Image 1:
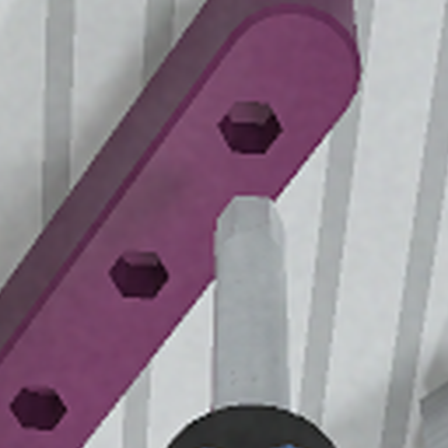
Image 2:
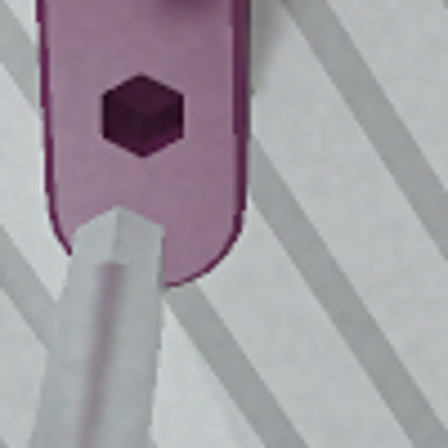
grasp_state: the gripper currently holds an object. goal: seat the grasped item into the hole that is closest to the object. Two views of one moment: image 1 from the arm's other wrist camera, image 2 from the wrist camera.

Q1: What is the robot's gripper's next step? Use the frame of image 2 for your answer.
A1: It's lined up and straight, so push it straight in.
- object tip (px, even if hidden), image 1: (250, 220)
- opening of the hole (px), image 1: (250, 127)
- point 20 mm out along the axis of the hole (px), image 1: (250, 199)
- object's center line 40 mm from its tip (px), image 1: (250, 413)
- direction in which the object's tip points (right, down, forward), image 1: [0.01, -0.54, 0.84]
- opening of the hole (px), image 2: (142, 116)
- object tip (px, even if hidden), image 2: (121, 248)
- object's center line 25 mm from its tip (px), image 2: (94, 416)
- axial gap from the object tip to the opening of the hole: 25.3 mm
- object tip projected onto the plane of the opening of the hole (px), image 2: (141, 116)
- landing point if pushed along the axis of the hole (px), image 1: (250, 127)
